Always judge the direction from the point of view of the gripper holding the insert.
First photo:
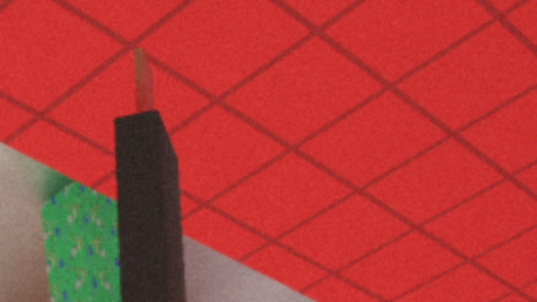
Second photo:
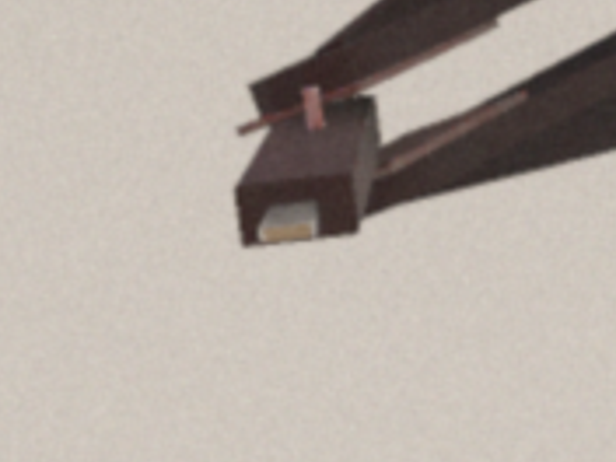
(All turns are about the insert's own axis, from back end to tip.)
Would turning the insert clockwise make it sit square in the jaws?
yes

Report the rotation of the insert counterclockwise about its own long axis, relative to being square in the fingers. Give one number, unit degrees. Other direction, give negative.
14
